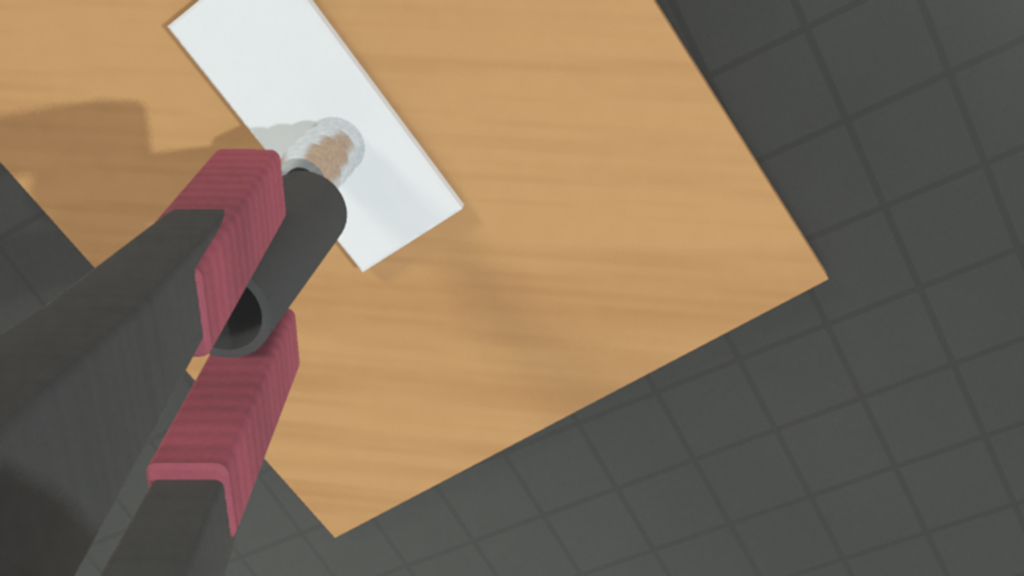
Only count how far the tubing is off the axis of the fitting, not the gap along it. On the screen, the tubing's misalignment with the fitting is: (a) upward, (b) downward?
(b) downward

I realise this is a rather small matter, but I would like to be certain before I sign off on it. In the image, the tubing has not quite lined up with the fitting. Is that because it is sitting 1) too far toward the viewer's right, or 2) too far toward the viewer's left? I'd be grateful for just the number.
1
